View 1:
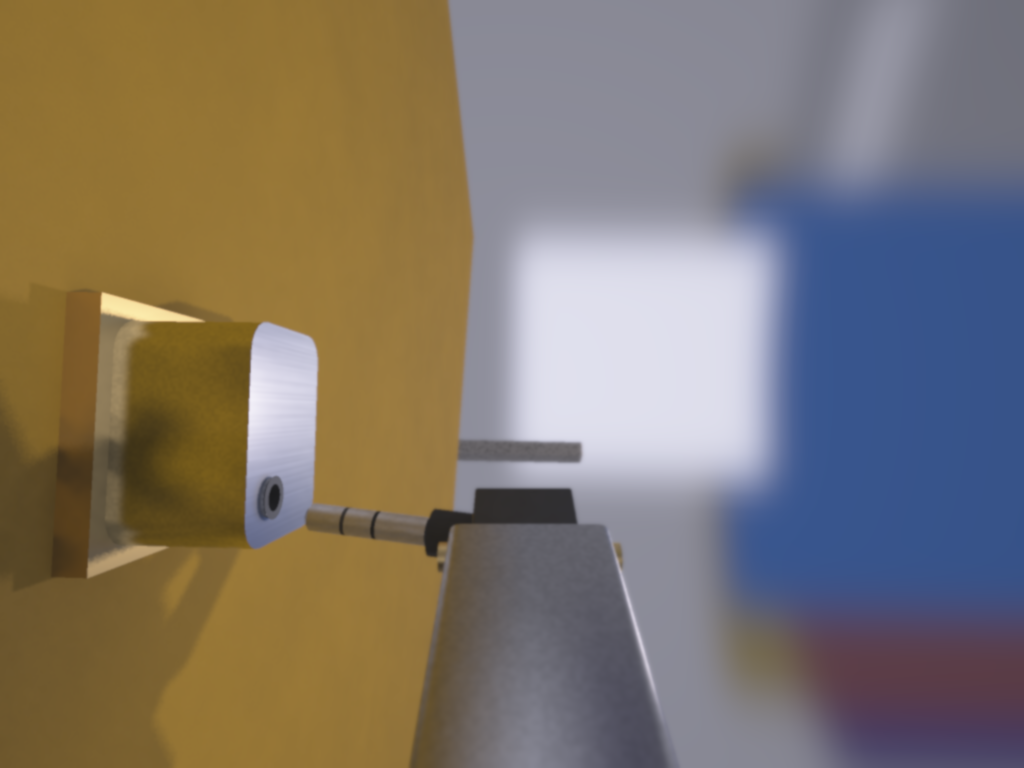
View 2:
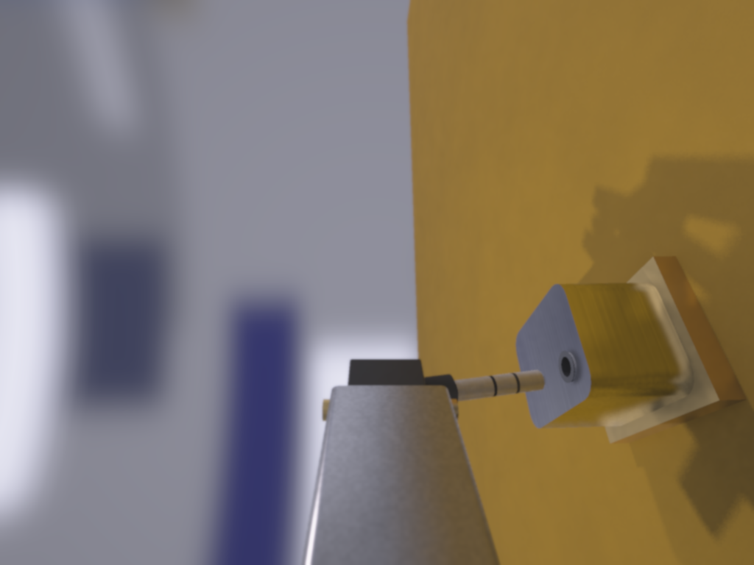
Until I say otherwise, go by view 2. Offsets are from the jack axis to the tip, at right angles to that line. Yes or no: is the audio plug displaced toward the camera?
Yes
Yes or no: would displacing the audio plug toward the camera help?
No
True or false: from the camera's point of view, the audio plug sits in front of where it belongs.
True
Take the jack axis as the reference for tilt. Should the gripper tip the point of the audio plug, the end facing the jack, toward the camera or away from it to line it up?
Toward the camera
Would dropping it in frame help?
No
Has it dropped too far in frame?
Yes
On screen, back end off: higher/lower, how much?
Lower, 5.4°
